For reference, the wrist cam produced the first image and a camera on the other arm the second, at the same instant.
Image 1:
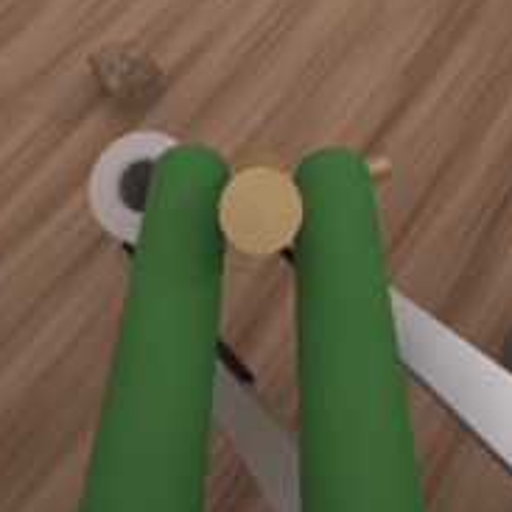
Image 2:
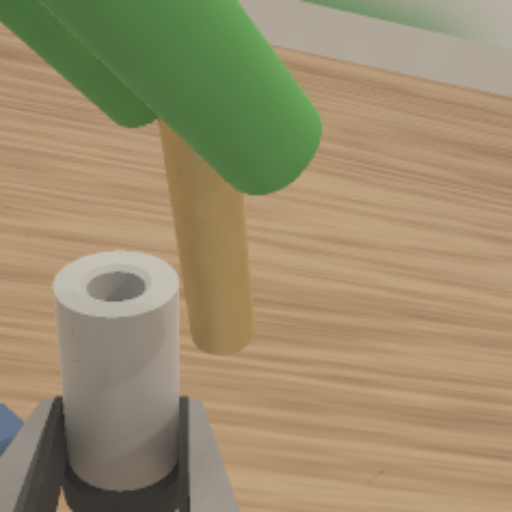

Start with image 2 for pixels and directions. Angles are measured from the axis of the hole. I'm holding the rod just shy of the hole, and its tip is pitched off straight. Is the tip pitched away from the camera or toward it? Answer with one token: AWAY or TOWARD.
AWAY
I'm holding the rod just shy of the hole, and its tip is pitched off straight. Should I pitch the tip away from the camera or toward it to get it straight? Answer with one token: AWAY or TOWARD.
TOWARD
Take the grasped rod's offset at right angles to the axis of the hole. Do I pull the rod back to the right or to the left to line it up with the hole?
left
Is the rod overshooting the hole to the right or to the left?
right
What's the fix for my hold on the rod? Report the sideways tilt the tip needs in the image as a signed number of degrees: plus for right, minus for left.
-7°
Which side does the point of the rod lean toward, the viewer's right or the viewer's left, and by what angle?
The viewer's right, 7°
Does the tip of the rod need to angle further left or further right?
Further left
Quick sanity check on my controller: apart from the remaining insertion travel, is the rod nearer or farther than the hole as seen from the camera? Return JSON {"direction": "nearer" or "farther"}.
{"direction": "nearer"}
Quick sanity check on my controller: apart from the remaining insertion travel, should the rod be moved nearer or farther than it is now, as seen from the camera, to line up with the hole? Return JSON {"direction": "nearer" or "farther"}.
{"direction": "farther"}
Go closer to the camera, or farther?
Farther.
